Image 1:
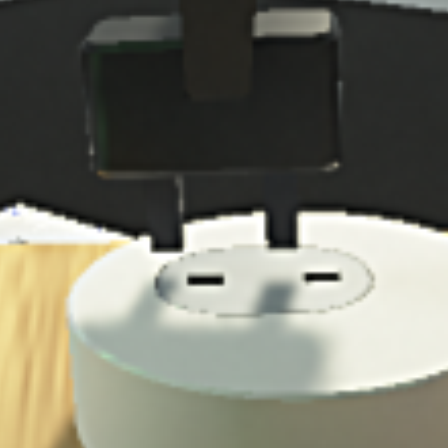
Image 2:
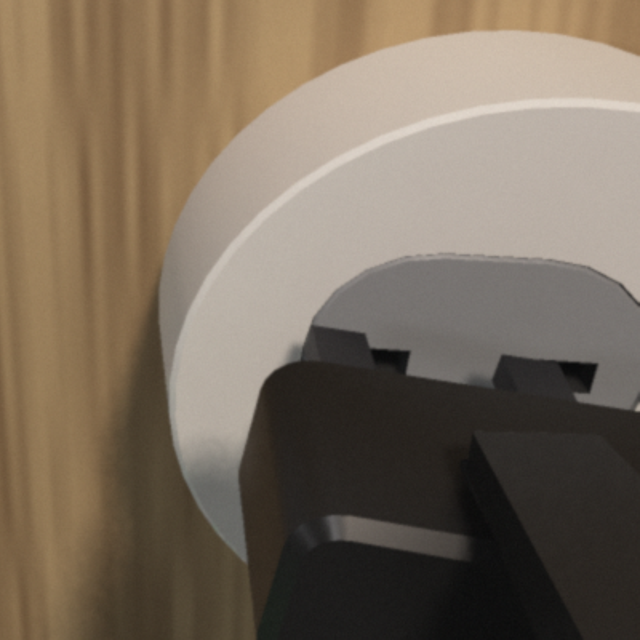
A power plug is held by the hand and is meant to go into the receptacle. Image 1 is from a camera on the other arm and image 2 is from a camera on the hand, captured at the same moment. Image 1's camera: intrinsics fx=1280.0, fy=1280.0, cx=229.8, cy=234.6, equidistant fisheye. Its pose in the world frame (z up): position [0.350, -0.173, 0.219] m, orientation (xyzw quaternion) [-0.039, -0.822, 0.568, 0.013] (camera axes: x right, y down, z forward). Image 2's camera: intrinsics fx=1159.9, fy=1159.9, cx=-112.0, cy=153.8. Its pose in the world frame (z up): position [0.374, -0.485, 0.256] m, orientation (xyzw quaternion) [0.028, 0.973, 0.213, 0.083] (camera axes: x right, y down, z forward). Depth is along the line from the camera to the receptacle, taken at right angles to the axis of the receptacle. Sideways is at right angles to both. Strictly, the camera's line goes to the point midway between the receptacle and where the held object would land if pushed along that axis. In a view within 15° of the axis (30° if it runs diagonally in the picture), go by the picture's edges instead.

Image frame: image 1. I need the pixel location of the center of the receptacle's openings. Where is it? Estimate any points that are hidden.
[263, 278]

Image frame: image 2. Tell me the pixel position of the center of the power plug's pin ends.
[427, 354]

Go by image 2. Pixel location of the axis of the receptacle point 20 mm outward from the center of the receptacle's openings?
[524, 476]

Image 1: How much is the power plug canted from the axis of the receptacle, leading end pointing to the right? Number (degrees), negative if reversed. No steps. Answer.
2.1

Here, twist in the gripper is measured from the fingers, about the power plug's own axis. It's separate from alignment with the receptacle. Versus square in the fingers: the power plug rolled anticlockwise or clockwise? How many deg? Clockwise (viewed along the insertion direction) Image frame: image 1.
Clockwise, 7.6 deg

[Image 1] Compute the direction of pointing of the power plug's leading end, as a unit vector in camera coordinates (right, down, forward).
[0.06, 0.92, 0.39]

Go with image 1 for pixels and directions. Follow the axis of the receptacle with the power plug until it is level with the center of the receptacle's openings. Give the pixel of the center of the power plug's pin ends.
[226, 269]

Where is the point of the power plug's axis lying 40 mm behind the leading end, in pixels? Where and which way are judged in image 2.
[523, 618]

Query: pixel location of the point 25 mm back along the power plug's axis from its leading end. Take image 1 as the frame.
[217, 123]

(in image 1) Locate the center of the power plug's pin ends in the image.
[225, 248]

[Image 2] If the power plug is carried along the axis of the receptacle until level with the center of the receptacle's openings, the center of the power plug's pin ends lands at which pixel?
[418, 334]

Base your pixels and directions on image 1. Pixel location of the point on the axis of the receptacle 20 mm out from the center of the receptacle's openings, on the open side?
[262, 177]

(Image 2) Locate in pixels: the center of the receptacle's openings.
[470, 370]

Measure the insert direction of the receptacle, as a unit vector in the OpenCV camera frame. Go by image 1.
[0.02, 0.94, 0.35]

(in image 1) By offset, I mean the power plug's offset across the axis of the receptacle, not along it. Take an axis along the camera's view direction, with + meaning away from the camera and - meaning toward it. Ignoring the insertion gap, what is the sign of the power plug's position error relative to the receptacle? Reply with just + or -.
+

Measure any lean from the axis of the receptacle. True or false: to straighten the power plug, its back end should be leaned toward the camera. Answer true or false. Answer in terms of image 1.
false

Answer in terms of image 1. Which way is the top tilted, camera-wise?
Toward the camera.

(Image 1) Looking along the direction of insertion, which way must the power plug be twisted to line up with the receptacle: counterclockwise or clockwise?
counterclockwise

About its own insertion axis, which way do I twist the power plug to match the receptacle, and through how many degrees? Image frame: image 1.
Counterclockwise, through 4.9 degrees.
